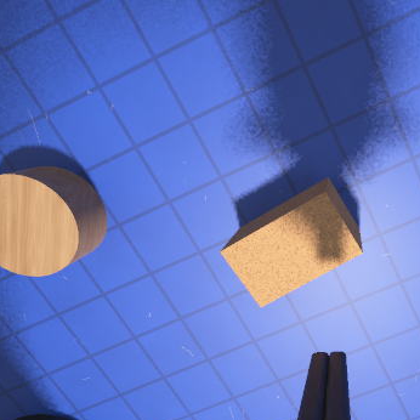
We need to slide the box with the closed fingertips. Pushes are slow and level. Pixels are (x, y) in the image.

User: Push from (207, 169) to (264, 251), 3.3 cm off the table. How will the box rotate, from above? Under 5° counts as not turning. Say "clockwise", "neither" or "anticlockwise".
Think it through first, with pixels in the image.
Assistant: In the image, it goes mostly down.
The center of mass is at (296, 239). Projected to the push's height, it's at (292, 248).
The push's line passes left of the center of mass.
Pushing down, left of the center of mass, turns it counterclockwise.
Answer: anticlockwise
